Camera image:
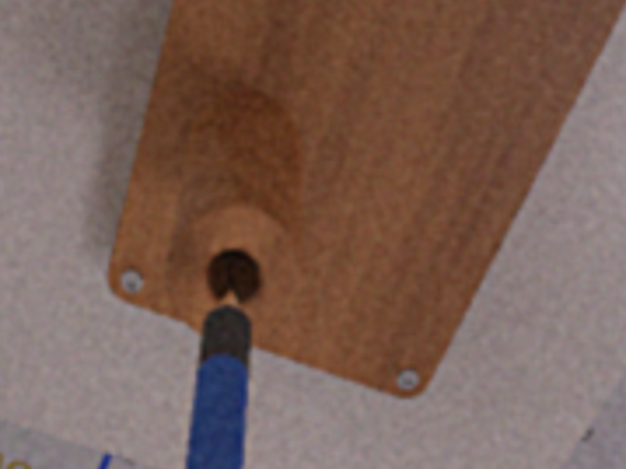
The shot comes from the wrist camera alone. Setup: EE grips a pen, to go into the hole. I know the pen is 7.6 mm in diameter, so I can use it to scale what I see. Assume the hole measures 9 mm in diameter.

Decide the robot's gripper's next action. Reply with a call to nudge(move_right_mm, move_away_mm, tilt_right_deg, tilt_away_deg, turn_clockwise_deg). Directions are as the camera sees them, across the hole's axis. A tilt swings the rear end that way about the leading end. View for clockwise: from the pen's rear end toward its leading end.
nudge(0.2, -0.2, 0, 0, 0)

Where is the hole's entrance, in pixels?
(233, 279)

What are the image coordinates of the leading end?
(230, 294)

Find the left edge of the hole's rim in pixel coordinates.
(205, 276)

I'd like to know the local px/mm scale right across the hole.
6.2

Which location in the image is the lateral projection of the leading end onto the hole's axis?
(231, 293)

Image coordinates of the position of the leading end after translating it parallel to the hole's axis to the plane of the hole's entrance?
(231, 280)

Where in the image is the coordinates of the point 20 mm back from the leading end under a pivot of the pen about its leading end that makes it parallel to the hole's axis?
(224, 357)
